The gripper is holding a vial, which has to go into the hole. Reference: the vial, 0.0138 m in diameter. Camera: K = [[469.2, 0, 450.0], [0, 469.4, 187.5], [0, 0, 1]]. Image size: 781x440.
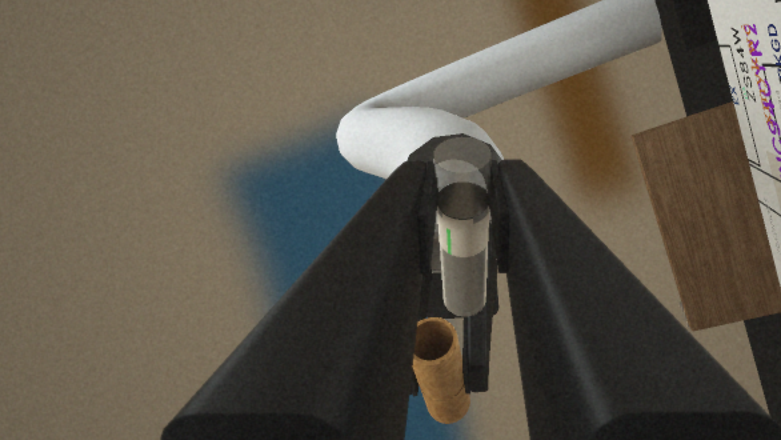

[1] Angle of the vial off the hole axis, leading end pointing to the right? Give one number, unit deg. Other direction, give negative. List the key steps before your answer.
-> Leading end at (464, 299)
50 mm back along its center line: (462, 185)
If it were straight, that would be at (445, 186)
The difference has a component of 17.1 px to the right
At about 3.94 px/mm, that's 17.1 / 3.94 = 4.3 mm
Its rear end leans asin(4.3 / 50) = 5° that way, so its leading end points to the left
Answer: -5
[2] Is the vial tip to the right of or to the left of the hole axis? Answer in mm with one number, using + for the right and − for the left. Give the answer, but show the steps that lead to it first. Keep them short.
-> Leading end at (464, 299), hole at (431, 339)
Gap along the axis ≈ 21.8 mm
Pushed straight in, it lands at (470, 335)
Its miss has a component of 39.4 px to the right
Scale that way ≈ 2.82 px/mm
Offset = 39.4 / 2.82 = 14.0 mm
Answer: 14.0
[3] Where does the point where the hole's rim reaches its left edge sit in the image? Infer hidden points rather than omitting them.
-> (410, 345)
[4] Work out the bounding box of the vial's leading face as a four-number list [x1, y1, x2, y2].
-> [445, 284, 483, 316]
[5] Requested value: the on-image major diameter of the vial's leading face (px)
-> 38
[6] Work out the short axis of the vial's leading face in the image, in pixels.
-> 32
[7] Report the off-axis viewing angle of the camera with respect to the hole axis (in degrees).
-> 31
